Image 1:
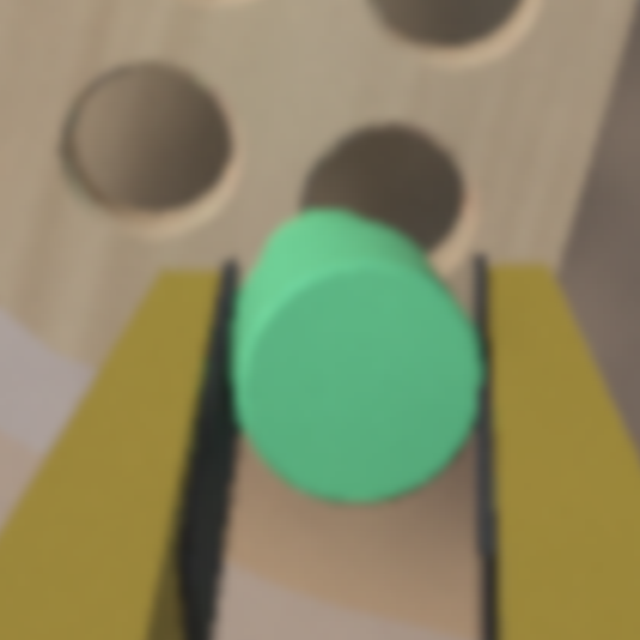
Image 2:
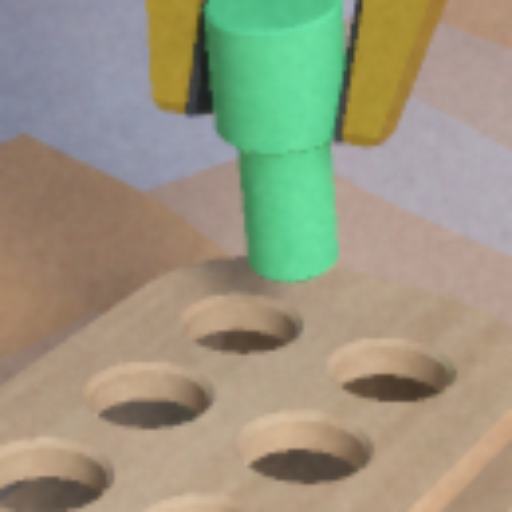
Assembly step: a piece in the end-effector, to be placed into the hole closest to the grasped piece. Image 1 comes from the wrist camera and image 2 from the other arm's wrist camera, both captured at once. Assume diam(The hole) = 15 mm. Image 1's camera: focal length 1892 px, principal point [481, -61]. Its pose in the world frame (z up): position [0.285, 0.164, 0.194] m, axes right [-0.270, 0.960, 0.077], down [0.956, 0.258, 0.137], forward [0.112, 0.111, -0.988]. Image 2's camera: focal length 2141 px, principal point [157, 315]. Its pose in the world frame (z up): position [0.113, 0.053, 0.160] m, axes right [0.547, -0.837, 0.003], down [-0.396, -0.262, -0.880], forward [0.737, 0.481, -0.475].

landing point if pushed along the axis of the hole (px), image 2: [291, 317]
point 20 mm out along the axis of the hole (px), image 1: [396, 275]
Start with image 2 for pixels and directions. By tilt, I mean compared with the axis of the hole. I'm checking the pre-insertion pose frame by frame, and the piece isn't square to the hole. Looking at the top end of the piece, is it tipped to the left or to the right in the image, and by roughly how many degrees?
To the left, about 6°
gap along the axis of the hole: 8 mm
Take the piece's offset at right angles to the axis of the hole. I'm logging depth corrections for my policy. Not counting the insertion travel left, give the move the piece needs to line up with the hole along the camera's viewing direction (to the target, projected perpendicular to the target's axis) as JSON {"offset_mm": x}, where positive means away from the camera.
{"offset_mm": -2}
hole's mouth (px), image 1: [389, 209]
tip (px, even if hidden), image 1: [325, 276]
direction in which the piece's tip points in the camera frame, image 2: [0.10, 0.83, 0.55]
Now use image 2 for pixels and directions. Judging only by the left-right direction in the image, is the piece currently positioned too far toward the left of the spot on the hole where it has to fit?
No
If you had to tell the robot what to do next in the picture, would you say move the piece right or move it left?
I'd say move it left.
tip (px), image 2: [293, 261]
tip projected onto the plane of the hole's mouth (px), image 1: [325, 247]
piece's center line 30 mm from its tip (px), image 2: [277, 59]
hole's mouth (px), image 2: [241, 322]
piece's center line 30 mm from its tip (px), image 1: [353, 357]
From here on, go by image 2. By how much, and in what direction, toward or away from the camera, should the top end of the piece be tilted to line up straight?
5° away from the camera
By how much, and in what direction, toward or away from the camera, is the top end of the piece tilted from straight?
5° toward the camera
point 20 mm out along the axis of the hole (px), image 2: [244, 187]
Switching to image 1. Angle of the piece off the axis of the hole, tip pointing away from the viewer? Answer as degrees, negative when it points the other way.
6
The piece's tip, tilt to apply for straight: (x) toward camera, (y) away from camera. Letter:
x
